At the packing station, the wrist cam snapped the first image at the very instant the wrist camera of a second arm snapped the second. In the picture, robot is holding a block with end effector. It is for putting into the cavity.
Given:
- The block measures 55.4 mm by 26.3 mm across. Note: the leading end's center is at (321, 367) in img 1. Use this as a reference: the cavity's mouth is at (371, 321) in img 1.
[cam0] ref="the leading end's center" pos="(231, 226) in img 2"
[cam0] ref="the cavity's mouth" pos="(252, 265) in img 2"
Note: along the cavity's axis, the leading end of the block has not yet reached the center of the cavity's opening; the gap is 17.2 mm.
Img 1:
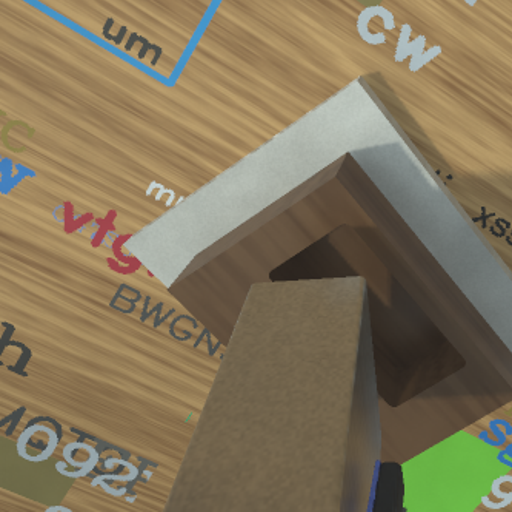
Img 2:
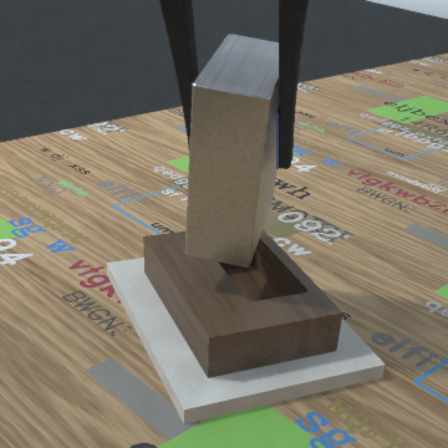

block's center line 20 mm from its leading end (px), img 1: (309, 435)
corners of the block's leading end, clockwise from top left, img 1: (252, 283), (364, 276), (380, 438), (284, 447)
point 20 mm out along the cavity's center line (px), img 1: (360, 370)
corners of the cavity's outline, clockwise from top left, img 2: (201, 240), (255, 233), (309, 291), (249, 302)
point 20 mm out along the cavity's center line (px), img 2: (255, 222)
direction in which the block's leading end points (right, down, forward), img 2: [-0.12, 0.72, 0.69]
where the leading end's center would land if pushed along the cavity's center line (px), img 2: (229, 263)
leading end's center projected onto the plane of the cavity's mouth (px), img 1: (335, 325)

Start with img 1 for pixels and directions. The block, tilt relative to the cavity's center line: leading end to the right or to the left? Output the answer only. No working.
left

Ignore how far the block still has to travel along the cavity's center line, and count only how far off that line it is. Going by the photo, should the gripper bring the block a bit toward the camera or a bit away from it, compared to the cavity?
A bit toward the camera, 4.1 mm.

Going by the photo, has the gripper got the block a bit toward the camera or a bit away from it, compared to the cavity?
A bit away from the camera, 4.1 mm.

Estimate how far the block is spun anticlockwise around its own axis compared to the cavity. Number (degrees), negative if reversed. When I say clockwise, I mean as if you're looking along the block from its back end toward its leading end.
-33.9

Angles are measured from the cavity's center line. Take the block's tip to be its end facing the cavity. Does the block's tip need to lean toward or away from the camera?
It needs to lean away from the camera.

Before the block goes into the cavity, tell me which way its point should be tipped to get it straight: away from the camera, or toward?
Away

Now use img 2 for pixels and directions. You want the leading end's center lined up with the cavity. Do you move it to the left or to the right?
right

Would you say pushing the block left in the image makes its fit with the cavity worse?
Yes
